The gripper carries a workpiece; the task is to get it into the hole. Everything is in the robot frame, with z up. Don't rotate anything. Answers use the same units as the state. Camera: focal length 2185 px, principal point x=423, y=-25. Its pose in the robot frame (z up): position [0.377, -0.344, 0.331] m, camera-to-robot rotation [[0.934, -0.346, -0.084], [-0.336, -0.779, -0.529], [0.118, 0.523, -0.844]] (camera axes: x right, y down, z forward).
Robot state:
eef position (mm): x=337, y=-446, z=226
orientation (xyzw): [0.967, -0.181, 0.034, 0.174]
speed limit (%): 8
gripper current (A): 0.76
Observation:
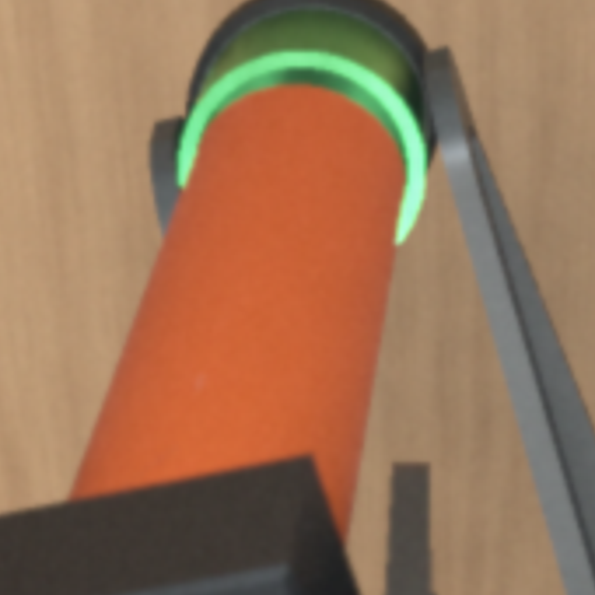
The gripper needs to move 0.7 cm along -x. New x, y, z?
x=330, y=-446, z=226
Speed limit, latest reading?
8%
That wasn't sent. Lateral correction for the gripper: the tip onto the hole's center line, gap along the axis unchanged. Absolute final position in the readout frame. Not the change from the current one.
x=337, y=-446, z=226
